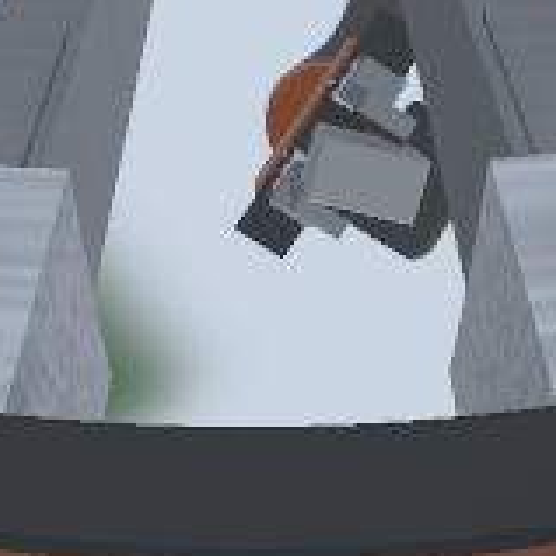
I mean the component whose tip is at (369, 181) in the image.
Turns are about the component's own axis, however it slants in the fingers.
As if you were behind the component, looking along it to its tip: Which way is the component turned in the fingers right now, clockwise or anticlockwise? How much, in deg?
Clockwise, 18°
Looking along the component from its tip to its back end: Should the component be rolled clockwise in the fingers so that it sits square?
Yes
